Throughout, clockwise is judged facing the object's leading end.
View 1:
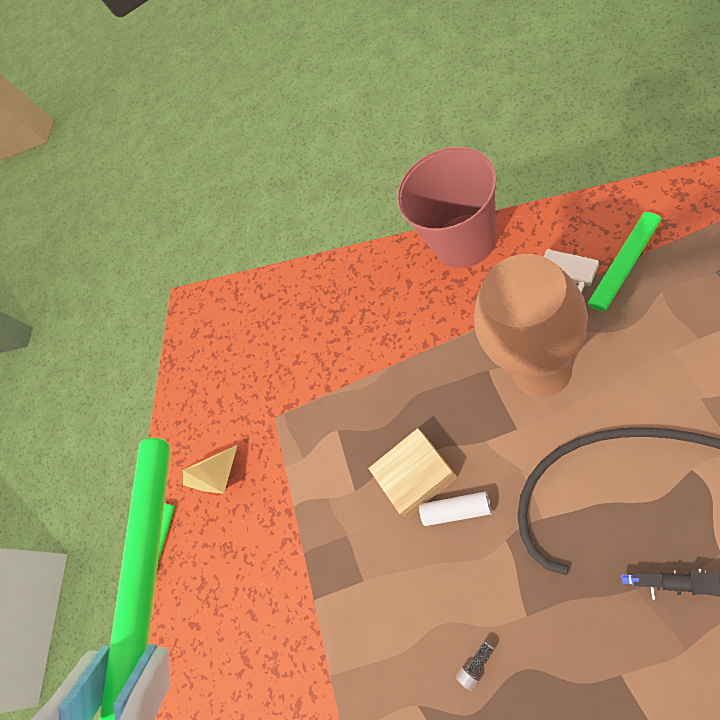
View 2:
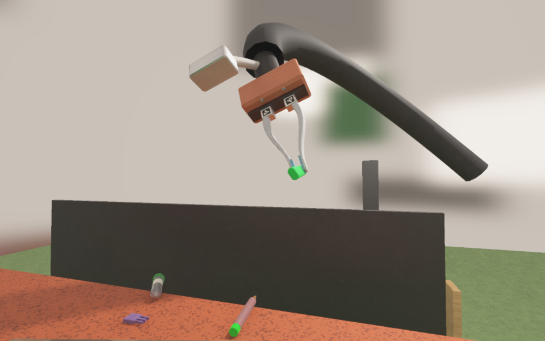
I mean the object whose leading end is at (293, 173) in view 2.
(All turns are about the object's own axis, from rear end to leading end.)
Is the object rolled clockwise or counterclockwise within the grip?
Counterclockwise
